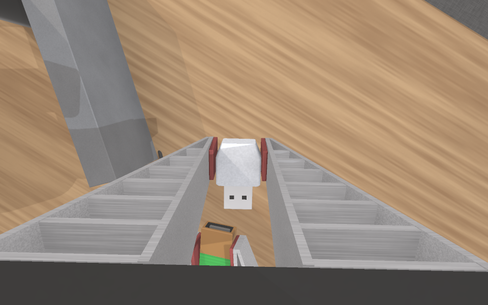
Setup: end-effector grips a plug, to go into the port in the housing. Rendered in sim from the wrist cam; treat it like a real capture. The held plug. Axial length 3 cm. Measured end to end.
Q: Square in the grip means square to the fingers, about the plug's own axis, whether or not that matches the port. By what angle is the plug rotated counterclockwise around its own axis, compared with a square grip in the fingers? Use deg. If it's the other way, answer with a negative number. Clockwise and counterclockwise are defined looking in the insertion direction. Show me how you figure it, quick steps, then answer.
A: Across its tip, its midline runs from (224, 206) to (251, 207)
Square in the fingers, that would run from (224, 206) to (251, 207)
So it's rolled about 0°
Answer: 0

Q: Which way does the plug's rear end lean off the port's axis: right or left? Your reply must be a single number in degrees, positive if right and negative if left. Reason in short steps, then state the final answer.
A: Tip at (237, 206)
20 mm back along its center line: (238, 164)
If it were straight, that would be at (241, 163)
The difference has a component of 3.2 px left
At about 2.41 px/mm, that's 3.2 / 2.41 = 1.3 mm
Its rear end leans asin(1.3 / 20) = 4° that way, so its tip points right
Answer: -4

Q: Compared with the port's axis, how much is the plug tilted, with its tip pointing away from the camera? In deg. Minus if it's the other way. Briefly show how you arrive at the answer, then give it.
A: If it were straight, the plug would be seen about 63° from end-on
It's seen about 61° from end-on
Its rear end leans 63 - 61 = 2° closer to the camera, so its tip points farther from the camera
Answer: 2

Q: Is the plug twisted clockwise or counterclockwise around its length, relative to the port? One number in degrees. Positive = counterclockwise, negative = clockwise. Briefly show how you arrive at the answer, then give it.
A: Across its tip, its midline runs from (224, 206) to (251, 207)
Matched to the port, that would run from (224, 204) to (251, 208)
So it's rolled about 14° counterclockwise
Answer: 14
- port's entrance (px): (219, 227)
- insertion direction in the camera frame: [-0.09, 0.95, 0.29]
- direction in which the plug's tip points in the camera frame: [-0.02, 0.94, 0.33]
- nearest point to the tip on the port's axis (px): (221, 203)
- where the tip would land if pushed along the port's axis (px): (235, 231)
